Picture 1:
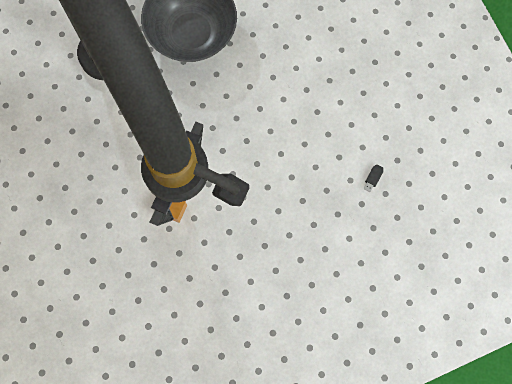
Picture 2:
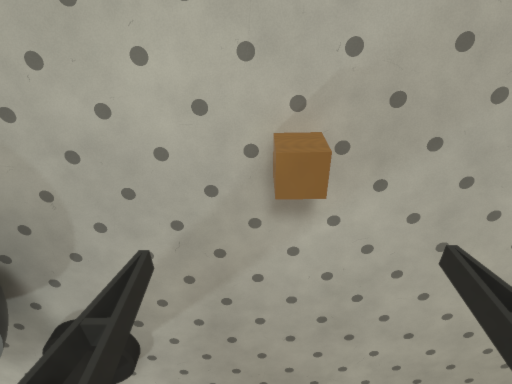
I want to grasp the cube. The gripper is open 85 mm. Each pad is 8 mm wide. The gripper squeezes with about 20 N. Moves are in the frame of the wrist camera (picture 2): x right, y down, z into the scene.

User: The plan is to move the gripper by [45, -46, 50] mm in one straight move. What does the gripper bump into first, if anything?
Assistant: Nothing

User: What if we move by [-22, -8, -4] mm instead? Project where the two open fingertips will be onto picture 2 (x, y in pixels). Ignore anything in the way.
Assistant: [69, 234] and [370, 228]

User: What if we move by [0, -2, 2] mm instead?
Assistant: [154, 252] and [437, 247]

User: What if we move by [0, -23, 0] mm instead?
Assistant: [151, 181] and [442, 175]

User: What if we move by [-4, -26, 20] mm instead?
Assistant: [158, 175] and [395, 170]

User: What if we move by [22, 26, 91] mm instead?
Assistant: [240, 269] and [383, 266]

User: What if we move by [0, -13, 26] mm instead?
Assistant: [175, 210] and [398, 206]
